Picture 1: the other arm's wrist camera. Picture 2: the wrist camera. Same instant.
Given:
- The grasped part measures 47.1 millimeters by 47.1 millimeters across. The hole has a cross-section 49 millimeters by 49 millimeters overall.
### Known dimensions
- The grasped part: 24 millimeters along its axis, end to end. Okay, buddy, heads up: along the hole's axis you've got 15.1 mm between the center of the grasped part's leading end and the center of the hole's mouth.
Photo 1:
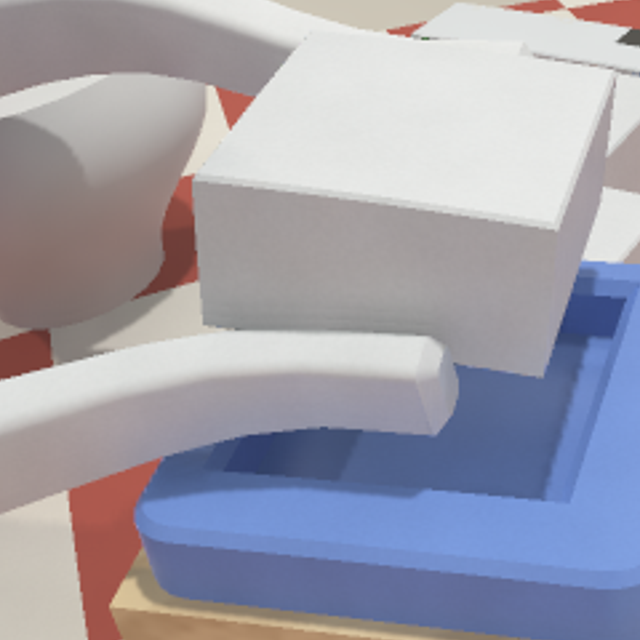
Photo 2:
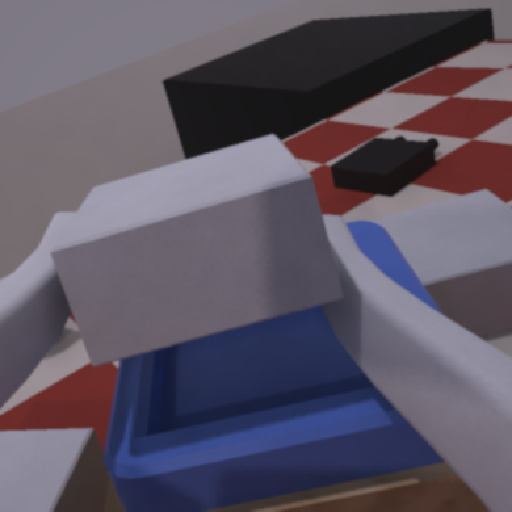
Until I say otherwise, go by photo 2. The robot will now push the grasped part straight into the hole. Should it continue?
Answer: Not yet. Swing the grasped part's rear end 8° toward the camera, pivoting on its lower end. Roll it 2° clockwise, as seen from its rear end. Shift the grasped part 6.0 mm right and 2.2 mm away from the camera. Then slide it straight in.
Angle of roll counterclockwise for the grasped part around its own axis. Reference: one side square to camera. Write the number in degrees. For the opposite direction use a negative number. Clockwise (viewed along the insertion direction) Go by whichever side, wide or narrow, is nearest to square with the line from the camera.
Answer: -5
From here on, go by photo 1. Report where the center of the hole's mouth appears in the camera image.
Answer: [432, 367]
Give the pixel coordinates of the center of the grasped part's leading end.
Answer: [414, 259]
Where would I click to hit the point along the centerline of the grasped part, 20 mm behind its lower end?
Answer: [418, 139]
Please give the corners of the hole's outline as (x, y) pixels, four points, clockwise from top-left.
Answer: [332, 269], [626, 287], [558, 492], [219, 461]
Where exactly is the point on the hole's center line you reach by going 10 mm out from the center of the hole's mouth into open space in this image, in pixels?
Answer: [424, 311]
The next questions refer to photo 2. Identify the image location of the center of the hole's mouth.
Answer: [253, 328]
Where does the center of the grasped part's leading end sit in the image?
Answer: [212, 285]
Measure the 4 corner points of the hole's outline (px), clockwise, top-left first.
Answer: [156, 296], [336, 253], [393, 374], [143, 429]
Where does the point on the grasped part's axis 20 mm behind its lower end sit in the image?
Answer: [185, 199]
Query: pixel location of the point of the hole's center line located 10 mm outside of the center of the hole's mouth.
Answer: [243, 291]
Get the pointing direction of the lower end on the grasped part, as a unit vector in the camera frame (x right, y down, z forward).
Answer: [0.29, 0.93, 0.21]
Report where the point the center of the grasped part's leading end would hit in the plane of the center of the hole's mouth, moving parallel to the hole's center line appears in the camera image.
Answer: [230, 341]
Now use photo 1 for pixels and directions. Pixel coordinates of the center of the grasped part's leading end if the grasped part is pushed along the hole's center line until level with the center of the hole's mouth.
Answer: [425, 343]
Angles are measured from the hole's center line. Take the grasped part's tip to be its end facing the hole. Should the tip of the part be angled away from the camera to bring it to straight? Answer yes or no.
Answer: no
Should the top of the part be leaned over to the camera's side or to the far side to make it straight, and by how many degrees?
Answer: To the far side, 2 degrees.
